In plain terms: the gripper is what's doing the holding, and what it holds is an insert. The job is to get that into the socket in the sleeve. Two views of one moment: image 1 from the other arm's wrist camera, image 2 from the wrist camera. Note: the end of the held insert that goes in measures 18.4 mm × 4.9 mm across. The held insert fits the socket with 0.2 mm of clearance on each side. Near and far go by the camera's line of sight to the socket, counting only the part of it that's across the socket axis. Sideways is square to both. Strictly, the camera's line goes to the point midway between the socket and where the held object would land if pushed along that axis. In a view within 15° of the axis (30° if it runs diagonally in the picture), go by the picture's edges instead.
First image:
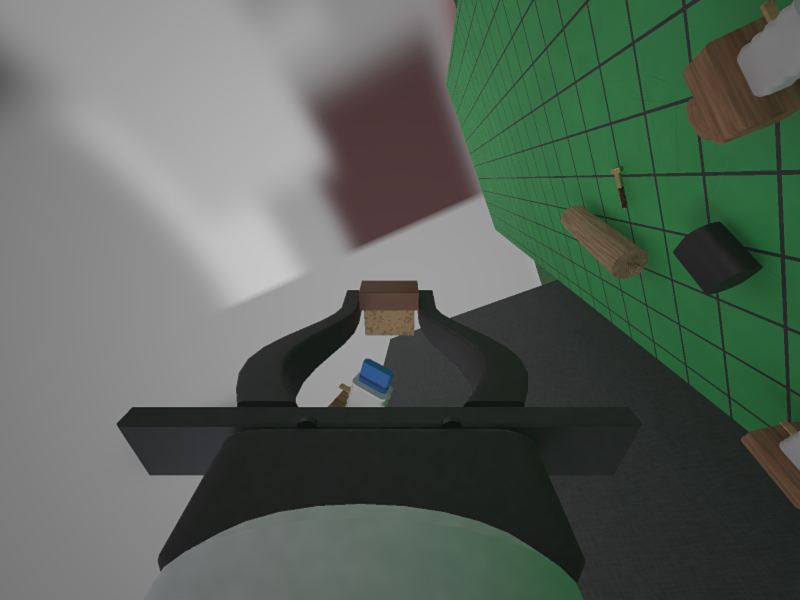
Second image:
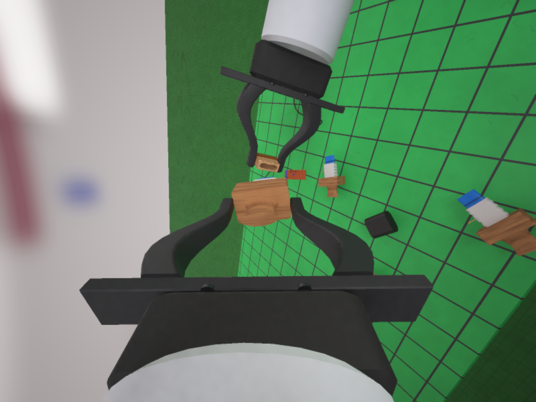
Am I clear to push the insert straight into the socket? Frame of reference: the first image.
Not yet. Tilt the insert's back end 15.6 deg to the right, pivoting on its leading end. Turn it 24.0 deg clockwise, as seen from its back end. Shift the insert 6.4 mm to the right and 5.1 mm toward the viewer. Then guide it straight in.

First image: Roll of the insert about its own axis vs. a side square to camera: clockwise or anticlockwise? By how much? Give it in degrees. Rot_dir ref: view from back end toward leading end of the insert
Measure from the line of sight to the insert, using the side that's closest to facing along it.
anticlockwise, 15.7 deg
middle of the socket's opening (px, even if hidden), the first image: (390, 330)
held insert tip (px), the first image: (378, 366)
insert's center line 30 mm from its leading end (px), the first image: (366, 404)
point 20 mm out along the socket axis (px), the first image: (390, 362)
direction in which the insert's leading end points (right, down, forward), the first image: [0.27, -0.85, -0.46]
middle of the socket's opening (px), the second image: (268, 166)
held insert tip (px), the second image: (266, 179)
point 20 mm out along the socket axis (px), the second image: (272, 173)
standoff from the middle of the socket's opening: 26.9 mm
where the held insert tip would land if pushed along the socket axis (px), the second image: (261, 169)
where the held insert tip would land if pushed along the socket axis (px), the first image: (376, 325)

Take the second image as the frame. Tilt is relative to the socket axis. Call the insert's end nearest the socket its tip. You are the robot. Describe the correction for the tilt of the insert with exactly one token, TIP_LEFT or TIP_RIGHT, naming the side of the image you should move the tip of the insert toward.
TIP_LEFT

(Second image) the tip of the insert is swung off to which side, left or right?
right
